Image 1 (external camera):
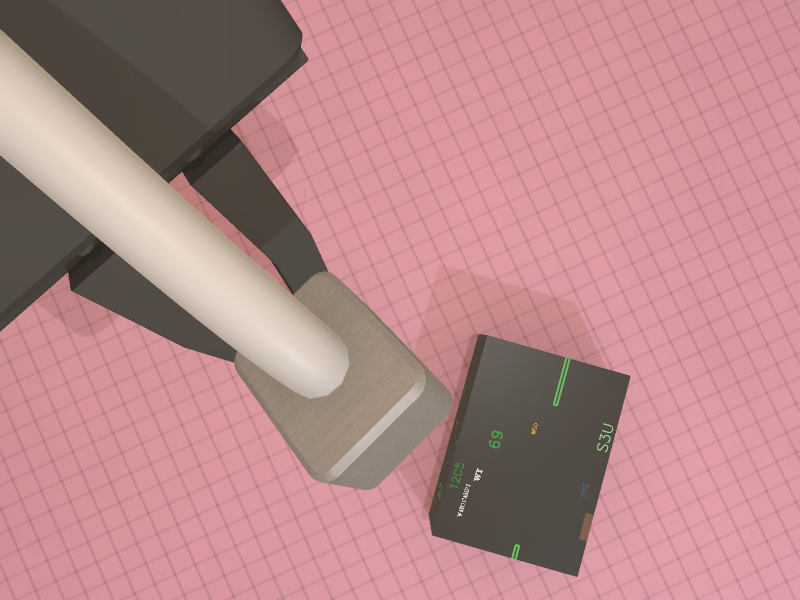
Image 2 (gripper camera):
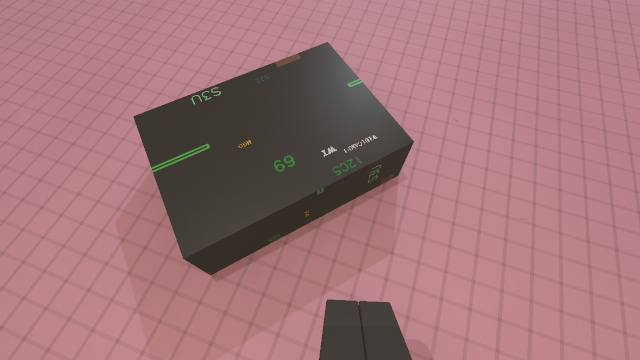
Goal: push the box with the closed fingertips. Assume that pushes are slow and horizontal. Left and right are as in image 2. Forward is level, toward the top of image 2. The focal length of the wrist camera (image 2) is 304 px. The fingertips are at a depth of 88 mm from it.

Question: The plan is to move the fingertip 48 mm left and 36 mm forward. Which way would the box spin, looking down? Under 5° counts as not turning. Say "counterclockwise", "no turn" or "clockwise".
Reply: clockwise

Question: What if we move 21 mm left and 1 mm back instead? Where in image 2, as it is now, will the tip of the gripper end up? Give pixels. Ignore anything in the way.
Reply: (284, 337)

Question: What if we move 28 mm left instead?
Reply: (260, 334)

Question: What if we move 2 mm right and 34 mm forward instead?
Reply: (356, 222)
